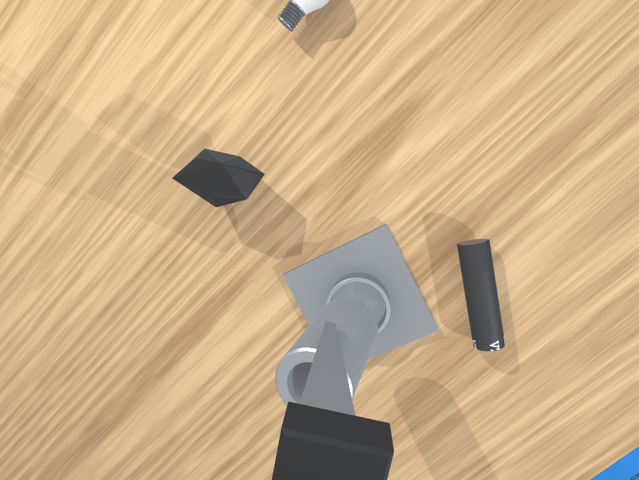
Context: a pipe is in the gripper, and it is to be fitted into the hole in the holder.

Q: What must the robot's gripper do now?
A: Tilt the pipe's rear end 8° to the right and 7° nearer to the camera, pivoting on its tip. Move the pipe 3.3 mm to the right. Then slide it straight in.
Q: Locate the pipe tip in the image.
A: (347, 326)
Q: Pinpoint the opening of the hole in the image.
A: (357, 309)
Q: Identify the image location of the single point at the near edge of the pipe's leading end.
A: (353, 298)
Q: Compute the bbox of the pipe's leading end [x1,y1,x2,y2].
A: [319, 297, 378, 354]
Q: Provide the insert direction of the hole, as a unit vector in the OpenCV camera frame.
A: [0.15, -0.13, 0.98]
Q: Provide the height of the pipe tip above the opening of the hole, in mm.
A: 32.4
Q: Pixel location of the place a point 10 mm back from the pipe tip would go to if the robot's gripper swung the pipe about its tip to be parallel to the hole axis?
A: (346, 333)
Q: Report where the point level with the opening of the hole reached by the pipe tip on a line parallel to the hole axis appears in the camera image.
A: (352, 308)
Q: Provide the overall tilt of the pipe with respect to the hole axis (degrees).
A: 11
